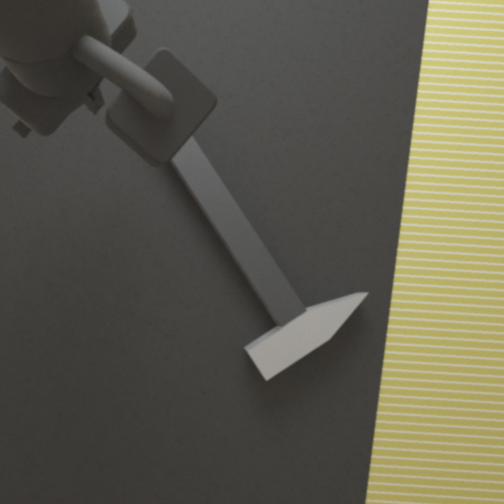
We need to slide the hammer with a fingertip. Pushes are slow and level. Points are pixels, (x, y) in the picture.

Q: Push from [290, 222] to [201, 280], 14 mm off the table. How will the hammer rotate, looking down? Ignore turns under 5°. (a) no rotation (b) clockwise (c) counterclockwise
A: c
